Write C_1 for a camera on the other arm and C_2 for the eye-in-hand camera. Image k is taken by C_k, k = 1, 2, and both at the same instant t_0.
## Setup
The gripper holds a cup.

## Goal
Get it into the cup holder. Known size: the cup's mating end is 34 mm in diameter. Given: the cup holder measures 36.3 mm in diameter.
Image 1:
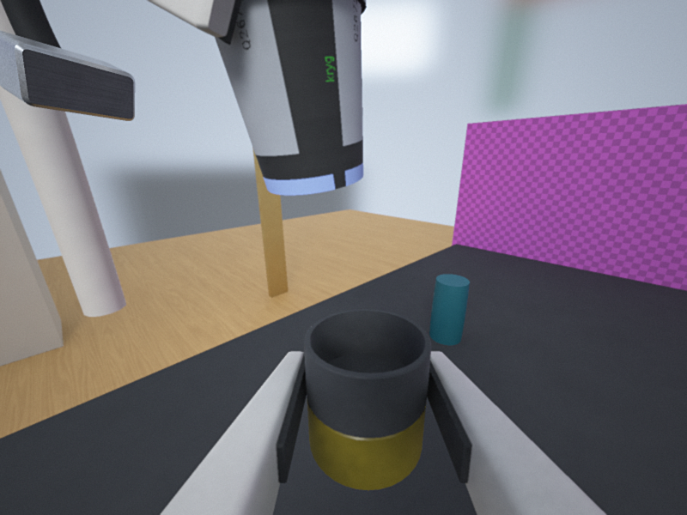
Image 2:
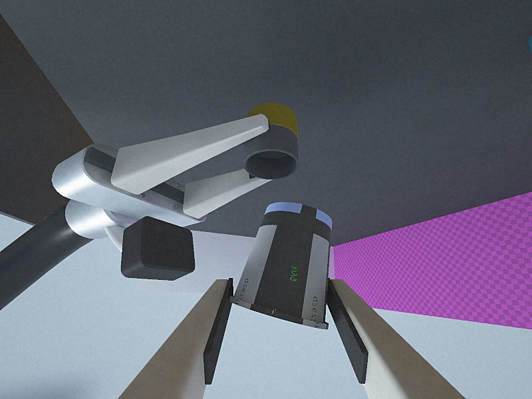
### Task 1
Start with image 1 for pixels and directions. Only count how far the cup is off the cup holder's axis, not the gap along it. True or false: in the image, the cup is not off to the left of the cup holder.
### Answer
False

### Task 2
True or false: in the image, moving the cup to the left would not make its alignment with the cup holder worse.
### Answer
False

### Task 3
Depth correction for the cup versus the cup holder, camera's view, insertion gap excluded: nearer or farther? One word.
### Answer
nearer

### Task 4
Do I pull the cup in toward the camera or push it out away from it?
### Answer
Pull it in toward the camera, 25 mm.

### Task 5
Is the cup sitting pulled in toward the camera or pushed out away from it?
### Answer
Pushed out away from the camera, 25 mm.

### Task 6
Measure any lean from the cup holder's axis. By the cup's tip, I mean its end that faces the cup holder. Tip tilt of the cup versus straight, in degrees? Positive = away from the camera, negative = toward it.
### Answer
+13°

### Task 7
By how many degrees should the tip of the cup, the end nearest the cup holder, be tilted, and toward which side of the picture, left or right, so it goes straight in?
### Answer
7° to the left

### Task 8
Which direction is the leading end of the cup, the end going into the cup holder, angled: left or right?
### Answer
right
